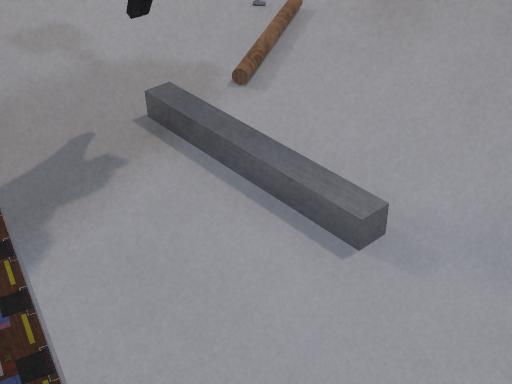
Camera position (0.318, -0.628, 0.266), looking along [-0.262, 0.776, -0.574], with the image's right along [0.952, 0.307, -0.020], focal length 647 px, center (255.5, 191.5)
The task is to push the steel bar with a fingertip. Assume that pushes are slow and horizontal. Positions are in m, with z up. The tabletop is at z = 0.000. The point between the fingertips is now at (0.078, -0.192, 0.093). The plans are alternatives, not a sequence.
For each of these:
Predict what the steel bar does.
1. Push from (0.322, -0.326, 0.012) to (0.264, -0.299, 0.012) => It slides along with almost no turn.
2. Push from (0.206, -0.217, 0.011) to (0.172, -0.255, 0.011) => It slides, and turns clockwise by about 20° (seen from above).
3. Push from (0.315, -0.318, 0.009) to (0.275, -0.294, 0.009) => It slides along with almost no turn.
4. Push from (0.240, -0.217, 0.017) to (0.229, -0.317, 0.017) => It slides, and turns clockwise by about 25° (seen from above).
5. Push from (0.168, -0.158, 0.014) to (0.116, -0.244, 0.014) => It slides, and turns counterclockwise by about 25° (seen from above).
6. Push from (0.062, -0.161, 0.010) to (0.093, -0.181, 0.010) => It slides along with almost no turn.
